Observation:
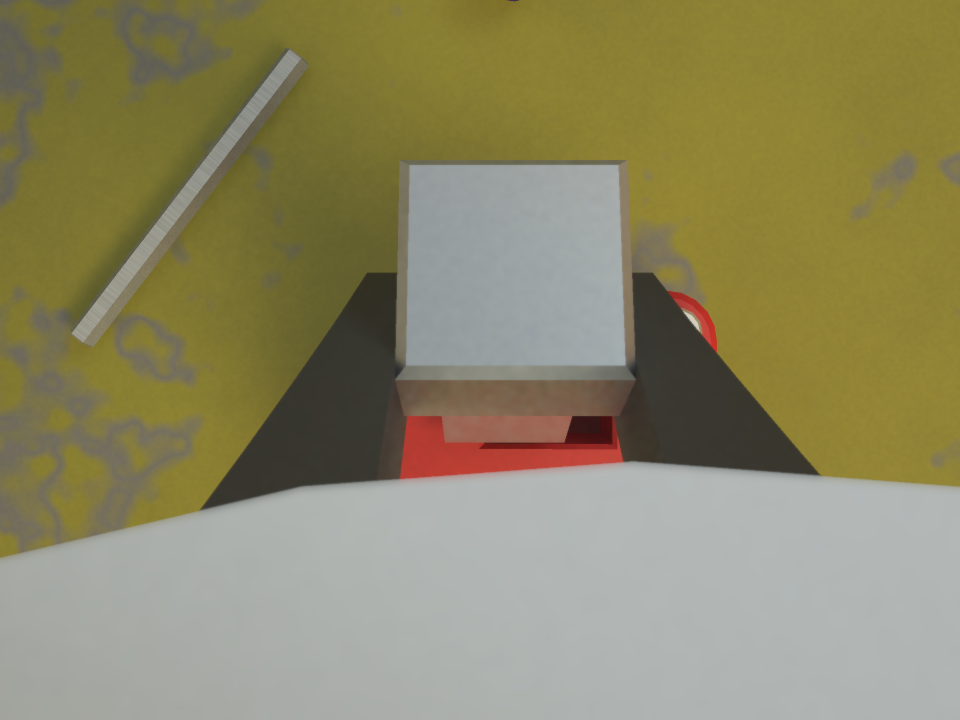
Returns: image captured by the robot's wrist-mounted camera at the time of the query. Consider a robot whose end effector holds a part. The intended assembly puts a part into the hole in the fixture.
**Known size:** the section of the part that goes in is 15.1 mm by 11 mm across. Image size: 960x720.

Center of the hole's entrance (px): (548, 395)
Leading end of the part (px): (504, 400)
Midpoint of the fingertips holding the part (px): (509, 323)
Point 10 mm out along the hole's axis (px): (551, 398)
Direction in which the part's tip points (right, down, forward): [0.00, 0.28, 0.96]
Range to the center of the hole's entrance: 15.8 cm
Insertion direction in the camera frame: [0.02, -0.01, 1.00]
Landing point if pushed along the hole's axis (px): (504, 399)
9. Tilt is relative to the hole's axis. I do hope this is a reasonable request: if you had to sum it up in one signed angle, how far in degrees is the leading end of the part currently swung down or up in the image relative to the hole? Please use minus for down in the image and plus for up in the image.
-16.9°
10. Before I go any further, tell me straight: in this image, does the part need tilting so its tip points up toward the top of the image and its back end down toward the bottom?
Yes
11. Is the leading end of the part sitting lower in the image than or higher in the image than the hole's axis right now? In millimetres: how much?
Lower, 1 mm
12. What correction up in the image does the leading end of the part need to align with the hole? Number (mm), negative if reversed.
+1
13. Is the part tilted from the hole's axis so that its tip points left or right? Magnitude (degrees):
Left, 1.2°
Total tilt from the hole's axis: 16.9°
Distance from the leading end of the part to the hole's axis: 6 mm
